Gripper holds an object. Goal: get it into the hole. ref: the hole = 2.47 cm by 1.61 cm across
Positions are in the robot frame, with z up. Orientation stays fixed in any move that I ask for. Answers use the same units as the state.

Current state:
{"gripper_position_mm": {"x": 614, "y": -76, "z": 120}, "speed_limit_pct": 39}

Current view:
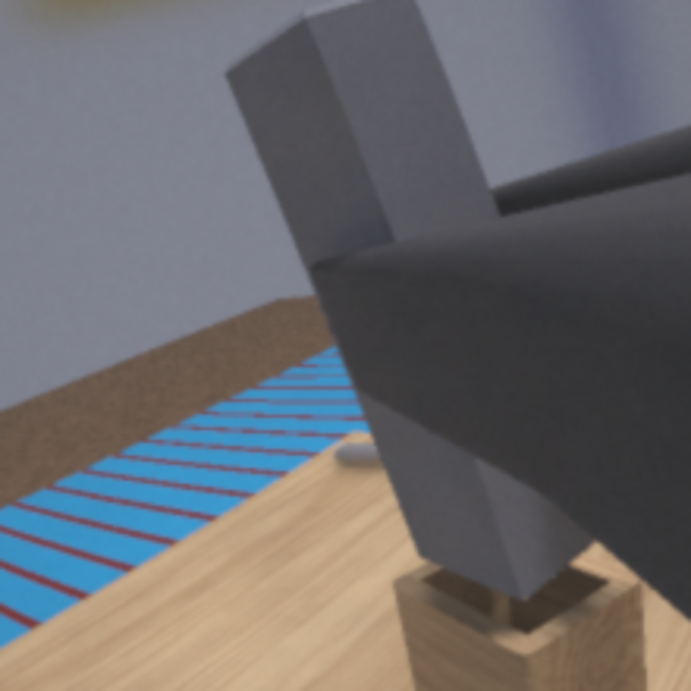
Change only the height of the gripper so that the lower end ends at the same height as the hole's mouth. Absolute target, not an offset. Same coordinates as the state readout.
{"x": 614, "y": -76, "z": 115}
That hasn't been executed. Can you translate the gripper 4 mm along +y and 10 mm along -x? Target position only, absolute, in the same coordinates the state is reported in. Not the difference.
{"x": 604, "y": -72, "z": 120}
